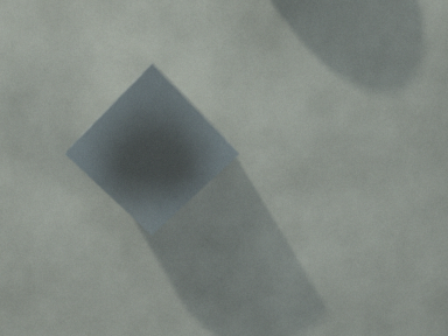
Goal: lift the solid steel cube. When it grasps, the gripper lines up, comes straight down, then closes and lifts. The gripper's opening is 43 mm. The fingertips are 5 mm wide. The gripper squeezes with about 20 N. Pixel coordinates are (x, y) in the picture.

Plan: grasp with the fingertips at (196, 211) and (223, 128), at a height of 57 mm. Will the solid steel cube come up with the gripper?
No.
